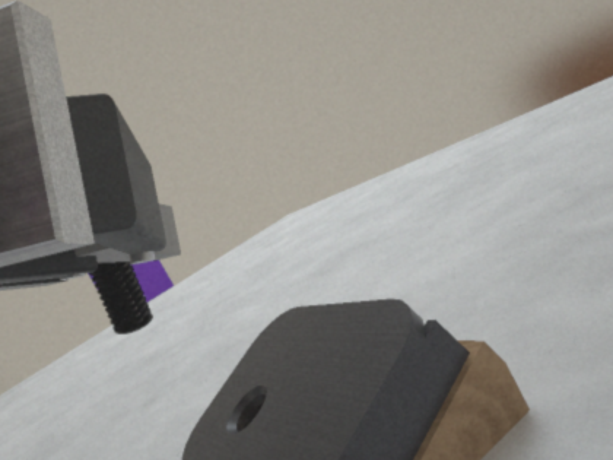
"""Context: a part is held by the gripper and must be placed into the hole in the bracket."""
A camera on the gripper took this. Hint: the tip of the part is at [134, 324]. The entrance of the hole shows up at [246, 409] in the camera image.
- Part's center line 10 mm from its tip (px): [121, 293]
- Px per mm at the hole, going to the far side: 1.3
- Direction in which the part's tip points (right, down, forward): [0.29, 0.90, 0.32]
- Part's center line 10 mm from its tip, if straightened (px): [106, 302]
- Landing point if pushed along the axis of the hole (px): [245, 413]
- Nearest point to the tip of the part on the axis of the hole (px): [136, 320]
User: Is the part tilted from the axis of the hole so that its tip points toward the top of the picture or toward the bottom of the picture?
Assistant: Down
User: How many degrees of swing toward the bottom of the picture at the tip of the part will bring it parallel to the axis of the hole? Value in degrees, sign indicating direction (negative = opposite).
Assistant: -26
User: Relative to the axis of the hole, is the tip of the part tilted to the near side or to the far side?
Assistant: Far side
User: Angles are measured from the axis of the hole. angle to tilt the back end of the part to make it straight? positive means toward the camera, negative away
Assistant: -13°
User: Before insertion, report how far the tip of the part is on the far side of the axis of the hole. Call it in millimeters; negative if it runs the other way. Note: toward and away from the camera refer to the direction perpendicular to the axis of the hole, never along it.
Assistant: -1.1
